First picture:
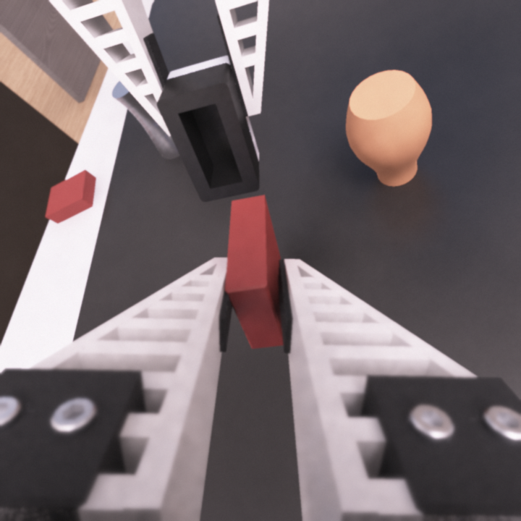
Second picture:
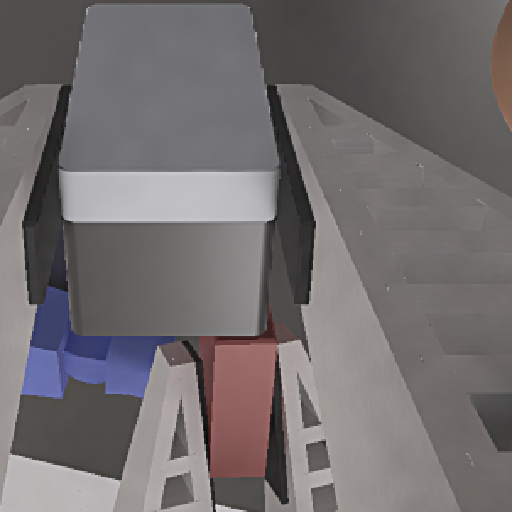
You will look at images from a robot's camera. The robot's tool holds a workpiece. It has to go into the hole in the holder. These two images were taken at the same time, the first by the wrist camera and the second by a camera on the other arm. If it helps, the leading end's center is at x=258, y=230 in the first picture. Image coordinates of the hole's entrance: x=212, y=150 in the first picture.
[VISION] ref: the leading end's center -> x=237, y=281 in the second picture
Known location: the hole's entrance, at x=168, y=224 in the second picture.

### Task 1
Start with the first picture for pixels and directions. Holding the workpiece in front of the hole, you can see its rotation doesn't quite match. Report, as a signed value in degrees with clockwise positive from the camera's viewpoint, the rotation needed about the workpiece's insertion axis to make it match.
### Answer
-2 degrees
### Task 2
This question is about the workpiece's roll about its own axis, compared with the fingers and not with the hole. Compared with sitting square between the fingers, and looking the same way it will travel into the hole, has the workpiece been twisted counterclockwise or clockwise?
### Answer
counterclockwise
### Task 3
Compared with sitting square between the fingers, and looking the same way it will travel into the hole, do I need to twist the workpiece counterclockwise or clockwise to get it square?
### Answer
clockwise
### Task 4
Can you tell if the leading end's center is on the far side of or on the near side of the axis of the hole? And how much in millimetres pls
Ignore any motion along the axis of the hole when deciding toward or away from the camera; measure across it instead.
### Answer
Far side, 11 mm
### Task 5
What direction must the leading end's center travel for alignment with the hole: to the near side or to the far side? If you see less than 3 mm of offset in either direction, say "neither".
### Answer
Near side
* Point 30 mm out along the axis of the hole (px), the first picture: x=204, y=204
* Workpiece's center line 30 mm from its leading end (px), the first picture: x=258, y=306
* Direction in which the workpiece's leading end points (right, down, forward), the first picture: [-0.01, -0.73, 0.69]
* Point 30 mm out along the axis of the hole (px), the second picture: x=168, y=373
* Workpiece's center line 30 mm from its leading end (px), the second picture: x=230, y=399
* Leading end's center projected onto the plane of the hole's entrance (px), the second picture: x=244, y=154
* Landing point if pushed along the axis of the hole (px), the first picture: x=257, y=182
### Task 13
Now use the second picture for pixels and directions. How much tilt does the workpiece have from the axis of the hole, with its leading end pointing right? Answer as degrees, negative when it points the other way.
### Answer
0
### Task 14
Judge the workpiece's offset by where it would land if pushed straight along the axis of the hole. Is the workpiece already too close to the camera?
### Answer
No
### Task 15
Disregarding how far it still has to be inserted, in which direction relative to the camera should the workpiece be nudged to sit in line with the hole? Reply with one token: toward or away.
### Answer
toward
